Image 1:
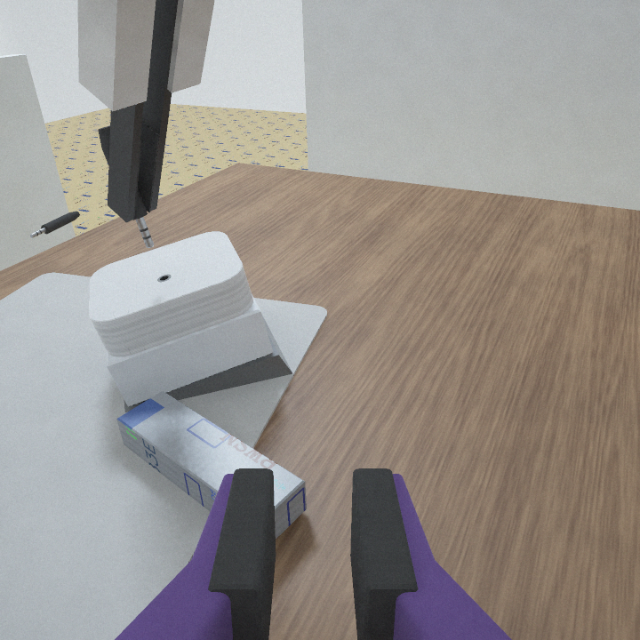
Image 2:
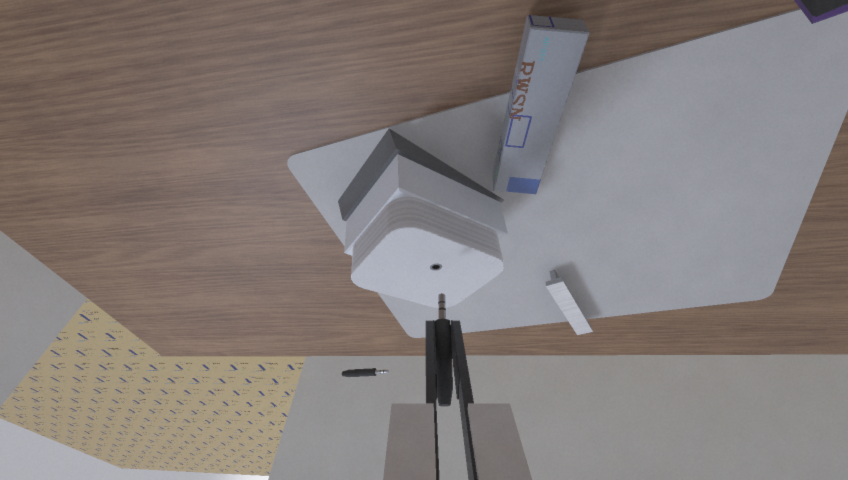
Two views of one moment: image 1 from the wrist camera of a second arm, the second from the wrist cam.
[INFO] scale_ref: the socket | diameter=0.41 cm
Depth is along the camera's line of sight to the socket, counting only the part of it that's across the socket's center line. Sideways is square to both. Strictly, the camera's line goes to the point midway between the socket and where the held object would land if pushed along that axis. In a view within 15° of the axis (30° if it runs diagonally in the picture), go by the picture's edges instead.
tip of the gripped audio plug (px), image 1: (150, 246)
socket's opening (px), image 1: (164, 278)
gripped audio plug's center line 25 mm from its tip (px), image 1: (128, 190)
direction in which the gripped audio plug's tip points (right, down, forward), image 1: [0.22, 0.86, 0.46]
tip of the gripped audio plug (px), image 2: (441, 294)
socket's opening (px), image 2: (436, 267)
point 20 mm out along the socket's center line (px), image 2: (439, 301)
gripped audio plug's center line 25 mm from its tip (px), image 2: (443, 345)
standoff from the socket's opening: 17 mm
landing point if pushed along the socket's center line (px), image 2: (438, 265)
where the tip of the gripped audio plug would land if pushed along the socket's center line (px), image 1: (164, 280)

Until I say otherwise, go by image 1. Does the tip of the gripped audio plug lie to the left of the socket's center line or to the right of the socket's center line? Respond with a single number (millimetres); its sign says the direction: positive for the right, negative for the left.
0

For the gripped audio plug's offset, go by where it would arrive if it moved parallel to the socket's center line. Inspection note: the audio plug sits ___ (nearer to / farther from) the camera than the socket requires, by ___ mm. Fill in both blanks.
Nearer to, 2 mm

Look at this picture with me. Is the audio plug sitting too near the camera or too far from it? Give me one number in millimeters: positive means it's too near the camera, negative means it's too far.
+2 mm

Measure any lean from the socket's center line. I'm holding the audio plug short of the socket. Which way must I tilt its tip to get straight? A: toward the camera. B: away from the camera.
B
